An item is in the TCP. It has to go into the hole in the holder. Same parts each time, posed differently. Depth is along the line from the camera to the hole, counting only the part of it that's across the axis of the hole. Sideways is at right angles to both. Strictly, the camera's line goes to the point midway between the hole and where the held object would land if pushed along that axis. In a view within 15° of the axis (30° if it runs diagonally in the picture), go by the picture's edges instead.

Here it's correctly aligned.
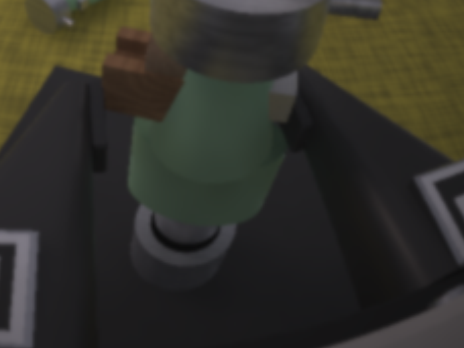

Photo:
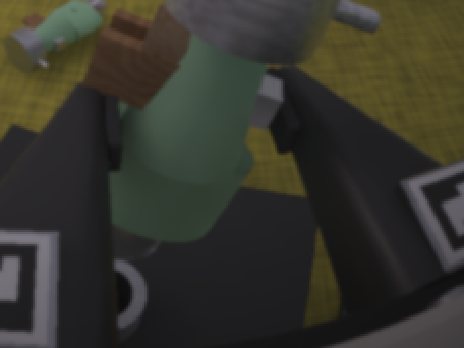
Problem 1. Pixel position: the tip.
[121, 239]

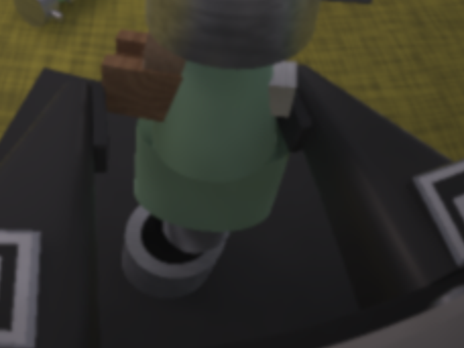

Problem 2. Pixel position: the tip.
[195, 232]

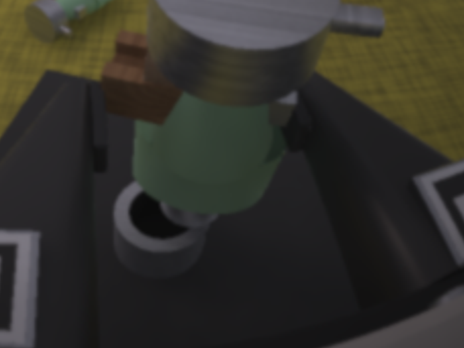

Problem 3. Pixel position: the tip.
[190, 204]

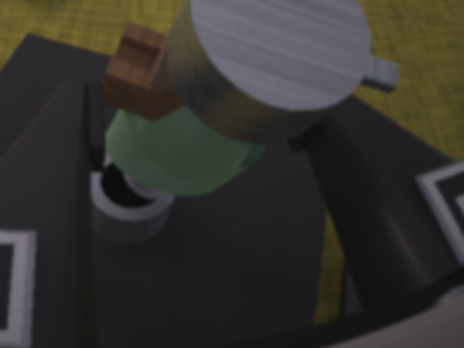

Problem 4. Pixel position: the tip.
[150, 173]

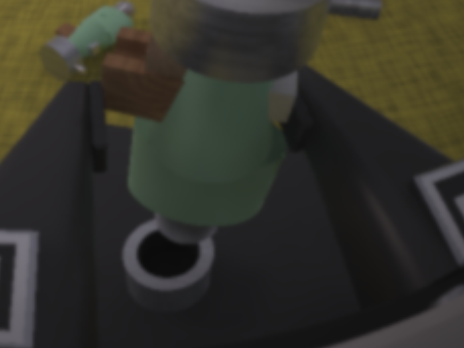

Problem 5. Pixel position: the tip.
[186, 222]

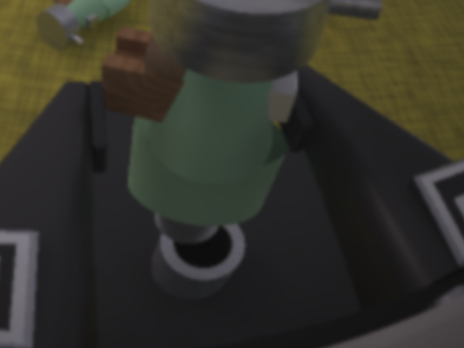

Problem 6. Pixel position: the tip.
[186, 222]
